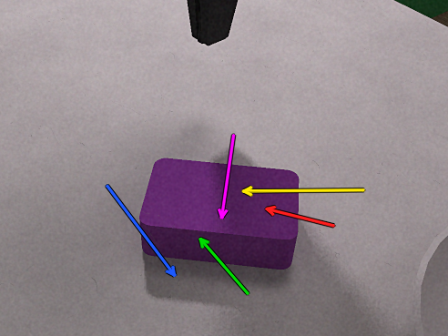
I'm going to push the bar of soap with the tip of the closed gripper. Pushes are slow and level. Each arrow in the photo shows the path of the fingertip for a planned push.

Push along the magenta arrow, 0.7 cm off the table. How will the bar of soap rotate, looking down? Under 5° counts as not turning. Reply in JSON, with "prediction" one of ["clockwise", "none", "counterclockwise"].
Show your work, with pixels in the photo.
The push goes from (233, 135) to (221, 217).
In the photo, it goes mostly down.
The center of mass is at (221, 211). Projected to the push's height, it's at (220, 218).
The push's line passes through the center of mass.
Pushing down, through the center of mass, slides it with almost no turn.
Answer: {"prediction": "none"}
